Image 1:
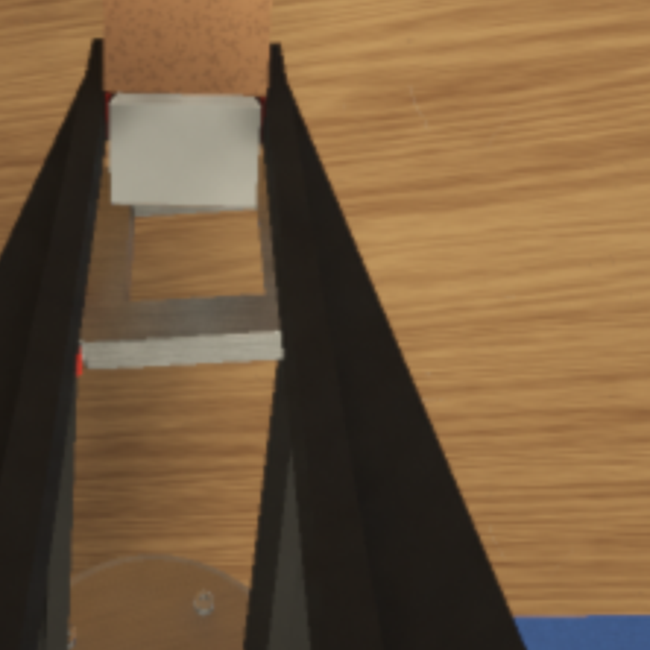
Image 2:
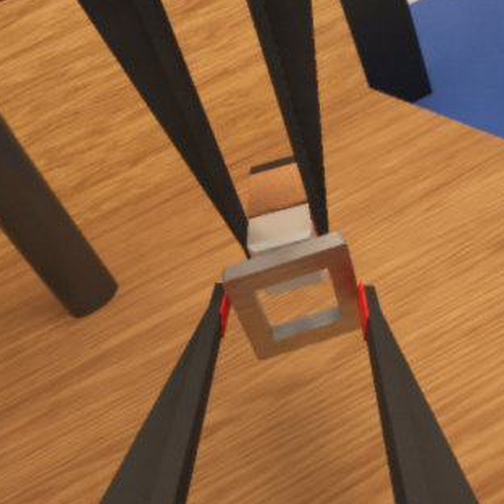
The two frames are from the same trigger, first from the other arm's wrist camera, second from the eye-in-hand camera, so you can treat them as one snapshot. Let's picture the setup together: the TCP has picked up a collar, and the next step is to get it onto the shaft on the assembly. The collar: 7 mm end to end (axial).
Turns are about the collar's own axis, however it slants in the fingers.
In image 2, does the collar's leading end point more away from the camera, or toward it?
Away

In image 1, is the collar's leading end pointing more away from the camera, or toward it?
Toward

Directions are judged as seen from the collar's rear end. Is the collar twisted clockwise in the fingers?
No

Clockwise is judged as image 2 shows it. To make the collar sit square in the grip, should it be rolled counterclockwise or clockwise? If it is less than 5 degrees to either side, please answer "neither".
Clockwise
